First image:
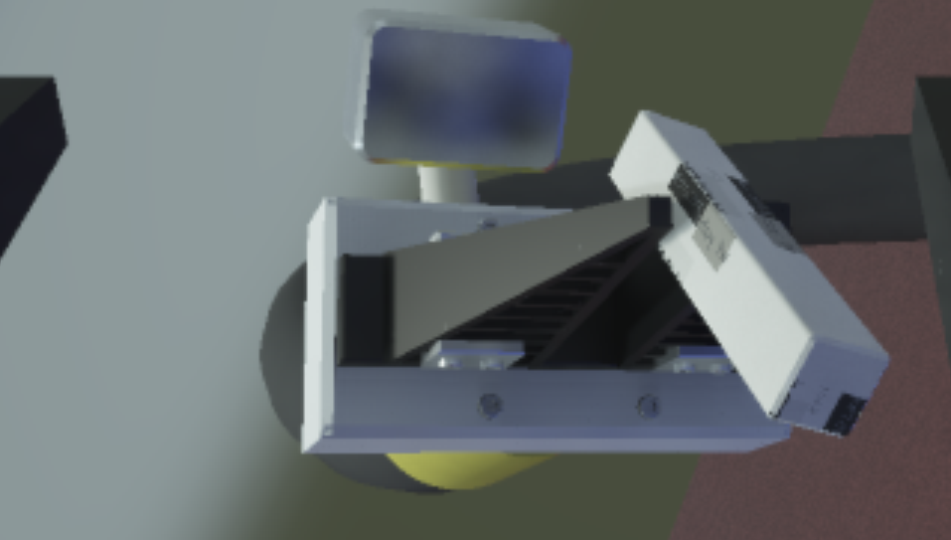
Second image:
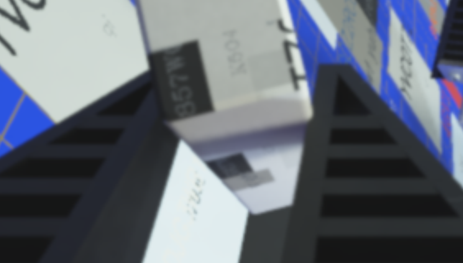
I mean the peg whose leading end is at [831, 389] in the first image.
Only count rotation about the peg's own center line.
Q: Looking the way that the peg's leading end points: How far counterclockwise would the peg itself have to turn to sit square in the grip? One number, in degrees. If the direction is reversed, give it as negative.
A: -15.0
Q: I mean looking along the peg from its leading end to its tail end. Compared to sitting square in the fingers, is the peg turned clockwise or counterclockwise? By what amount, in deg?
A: 15.0° clockwise
